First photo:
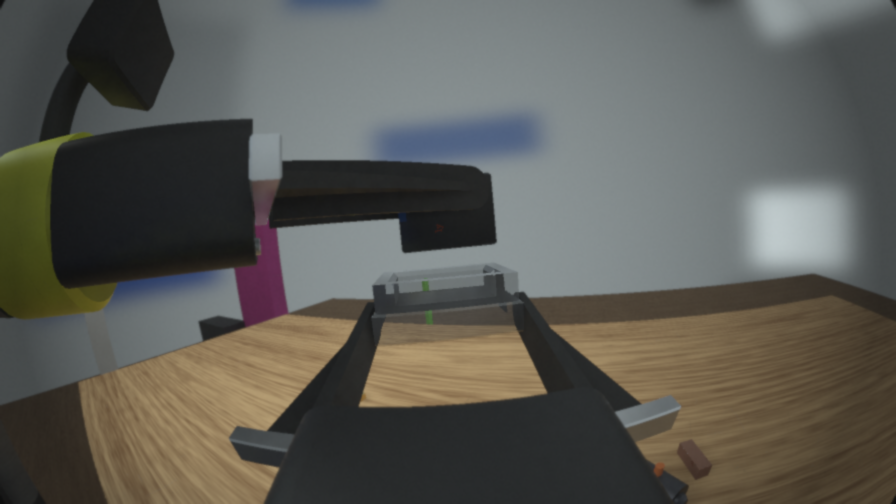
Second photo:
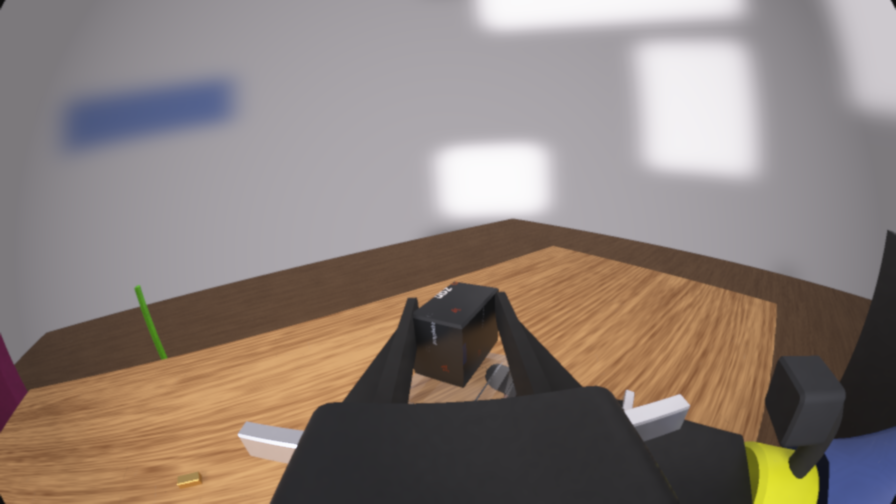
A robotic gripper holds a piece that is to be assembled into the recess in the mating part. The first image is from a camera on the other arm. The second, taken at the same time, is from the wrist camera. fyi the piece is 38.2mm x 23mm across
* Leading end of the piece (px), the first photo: (447, 246)
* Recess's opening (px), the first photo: (442, 272)
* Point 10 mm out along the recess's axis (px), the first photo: (440, 249)
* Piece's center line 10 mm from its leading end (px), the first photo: (445, 223)
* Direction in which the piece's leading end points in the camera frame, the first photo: [0.09, 0.99, 0.10]
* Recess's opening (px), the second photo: (456, 380)
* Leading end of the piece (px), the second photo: (459, 358)
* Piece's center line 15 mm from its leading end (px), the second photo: (458, 330)
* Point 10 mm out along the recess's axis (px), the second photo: (454, 362)
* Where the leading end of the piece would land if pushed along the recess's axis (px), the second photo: (460, 376)
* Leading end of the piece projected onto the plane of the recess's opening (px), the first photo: (449, 271)
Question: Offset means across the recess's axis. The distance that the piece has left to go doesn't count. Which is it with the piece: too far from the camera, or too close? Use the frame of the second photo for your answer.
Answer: Too far from the camera, 2 mm.
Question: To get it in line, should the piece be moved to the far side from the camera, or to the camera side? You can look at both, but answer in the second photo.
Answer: To the camera side, 2 mm.
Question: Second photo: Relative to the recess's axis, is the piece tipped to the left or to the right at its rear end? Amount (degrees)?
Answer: 1 degree right
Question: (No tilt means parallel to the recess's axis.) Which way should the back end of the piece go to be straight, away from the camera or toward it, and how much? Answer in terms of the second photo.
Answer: Away from the camera, 2 degrees.
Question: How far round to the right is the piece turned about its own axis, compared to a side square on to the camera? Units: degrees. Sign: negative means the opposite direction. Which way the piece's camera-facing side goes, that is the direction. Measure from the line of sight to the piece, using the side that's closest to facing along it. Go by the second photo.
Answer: -28
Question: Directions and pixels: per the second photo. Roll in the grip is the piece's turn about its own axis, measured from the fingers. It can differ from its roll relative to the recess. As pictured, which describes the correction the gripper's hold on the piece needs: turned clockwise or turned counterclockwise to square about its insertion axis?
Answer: It needs to be turned counterclockwise.
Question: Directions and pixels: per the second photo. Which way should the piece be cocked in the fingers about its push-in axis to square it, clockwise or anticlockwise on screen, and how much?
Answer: anticlockwise, 28°
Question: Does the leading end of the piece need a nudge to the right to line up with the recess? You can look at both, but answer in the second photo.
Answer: No
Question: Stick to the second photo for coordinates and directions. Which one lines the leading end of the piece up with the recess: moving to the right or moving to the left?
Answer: Left
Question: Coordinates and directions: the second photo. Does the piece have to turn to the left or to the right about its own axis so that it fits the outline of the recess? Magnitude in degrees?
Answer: 1 degree left
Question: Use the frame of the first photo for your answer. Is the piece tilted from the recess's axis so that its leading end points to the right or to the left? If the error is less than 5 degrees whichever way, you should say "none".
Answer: none
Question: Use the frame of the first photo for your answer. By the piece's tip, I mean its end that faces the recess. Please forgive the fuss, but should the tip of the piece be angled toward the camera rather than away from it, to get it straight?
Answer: Yes
